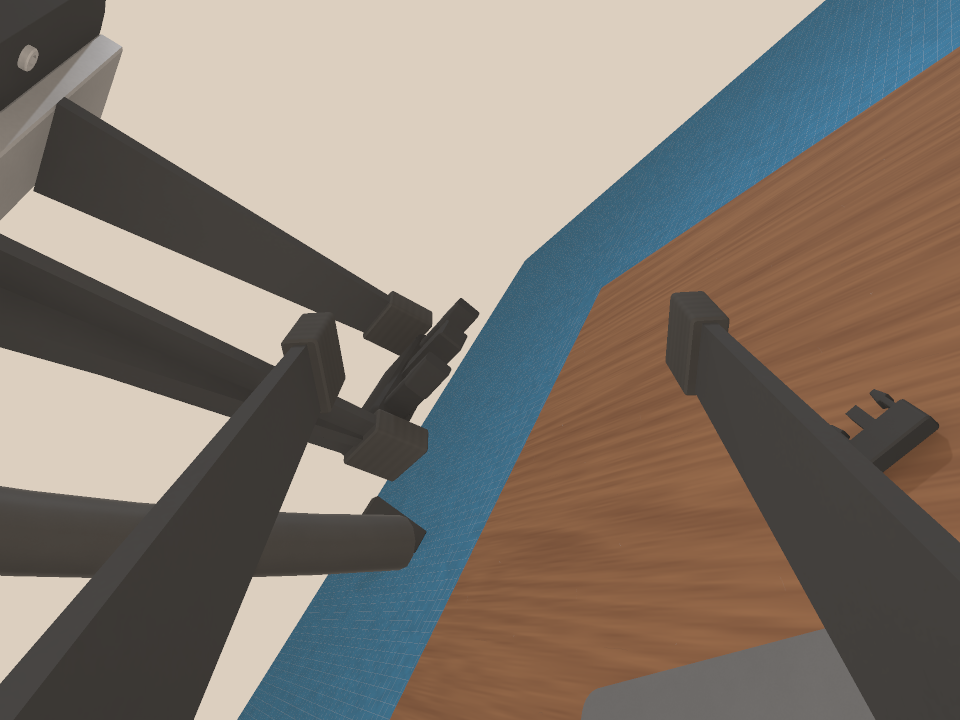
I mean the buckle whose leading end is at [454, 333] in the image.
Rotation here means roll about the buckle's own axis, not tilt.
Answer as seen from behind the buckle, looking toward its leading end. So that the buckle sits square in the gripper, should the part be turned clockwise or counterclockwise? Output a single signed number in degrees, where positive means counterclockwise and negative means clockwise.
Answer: -19
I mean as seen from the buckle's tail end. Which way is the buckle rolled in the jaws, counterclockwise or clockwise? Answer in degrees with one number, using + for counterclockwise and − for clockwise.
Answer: 19
